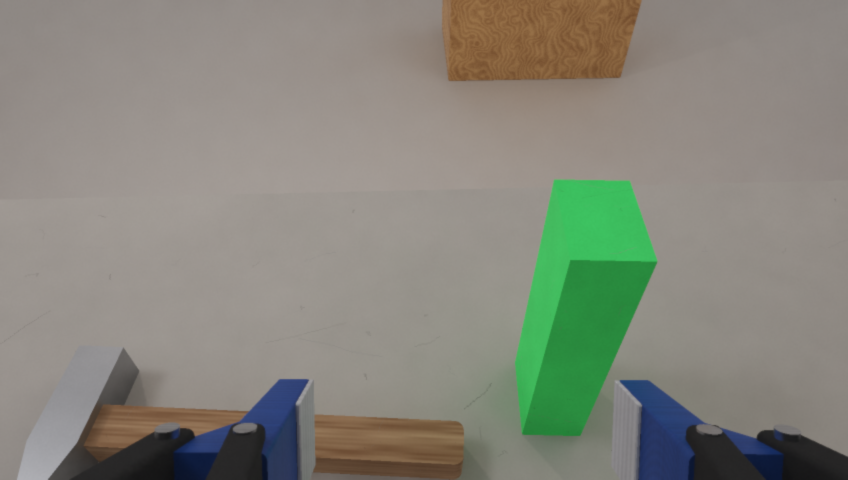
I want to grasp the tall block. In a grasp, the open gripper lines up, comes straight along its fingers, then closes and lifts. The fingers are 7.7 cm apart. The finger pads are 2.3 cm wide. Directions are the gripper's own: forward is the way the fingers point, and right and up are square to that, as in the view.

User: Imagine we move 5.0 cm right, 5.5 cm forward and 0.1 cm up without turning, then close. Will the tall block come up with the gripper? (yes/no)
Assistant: no

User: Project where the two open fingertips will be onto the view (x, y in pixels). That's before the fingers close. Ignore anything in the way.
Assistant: [484, 352] and [702, 353]
